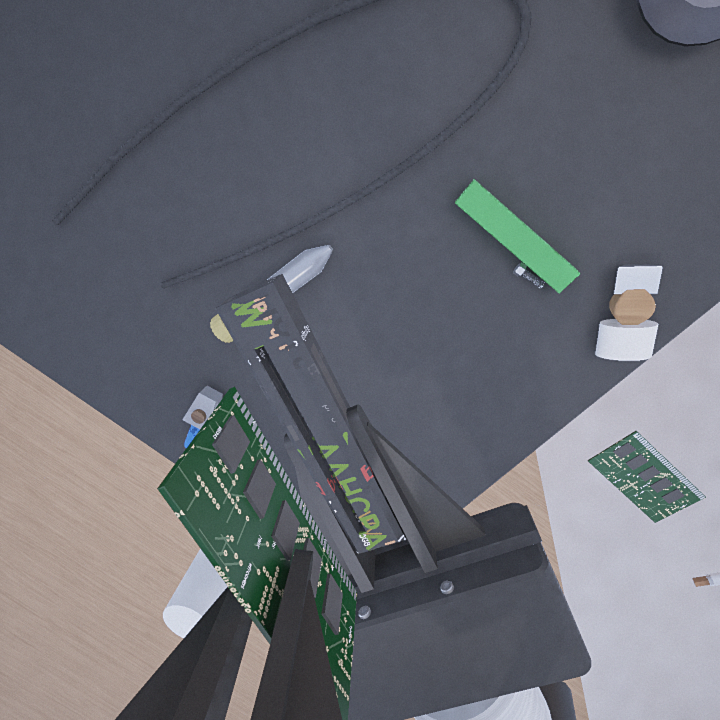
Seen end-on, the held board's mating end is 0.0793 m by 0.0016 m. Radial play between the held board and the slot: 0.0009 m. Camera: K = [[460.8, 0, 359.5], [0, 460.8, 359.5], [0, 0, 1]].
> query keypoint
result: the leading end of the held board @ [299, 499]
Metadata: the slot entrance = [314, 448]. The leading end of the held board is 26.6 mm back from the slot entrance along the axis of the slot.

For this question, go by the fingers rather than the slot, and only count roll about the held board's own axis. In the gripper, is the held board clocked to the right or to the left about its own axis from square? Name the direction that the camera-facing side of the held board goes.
left
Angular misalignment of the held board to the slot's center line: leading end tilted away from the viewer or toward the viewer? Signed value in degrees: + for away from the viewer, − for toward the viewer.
0
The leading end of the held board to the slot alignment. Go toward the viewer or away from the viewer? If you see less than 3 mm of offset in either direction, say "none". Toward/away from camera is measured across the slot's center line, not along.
none
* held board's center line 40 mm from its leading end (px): [266, 622]
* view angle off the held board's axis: 40 degrees
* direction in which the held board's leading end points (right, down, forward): [0.05, -0.38, 0.92]
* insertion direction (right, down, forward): [0.05, -0.38, 0.92]
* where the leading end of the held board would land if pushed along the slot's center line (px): [312, 449]
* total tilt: 0 degrees
